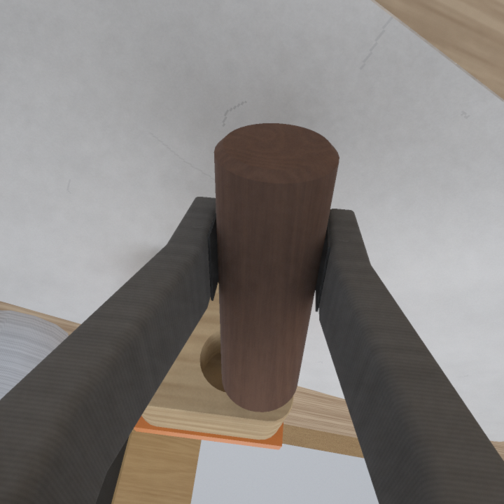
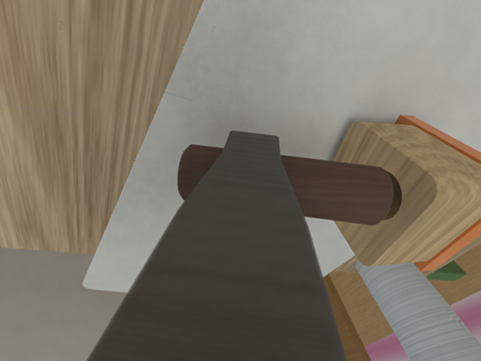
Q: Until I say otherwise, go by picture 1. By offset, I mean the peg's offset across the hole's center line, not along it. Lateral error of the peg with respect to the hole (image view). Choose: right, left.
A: Right
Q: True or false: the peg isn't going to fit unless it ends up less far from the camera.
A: False
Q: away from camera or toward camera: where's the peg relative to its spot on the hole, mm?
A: toward camera, 11.1 mm
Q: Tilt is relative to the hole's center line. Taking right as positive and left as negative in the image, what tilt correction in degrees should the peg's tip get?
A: -5°
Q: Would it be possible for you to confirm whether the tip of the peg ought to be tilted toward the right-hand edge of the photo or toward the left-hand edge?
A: It ought to be tilted toward the left-hand edge.
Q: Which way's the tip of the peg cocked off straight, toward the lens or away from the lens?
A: Toward
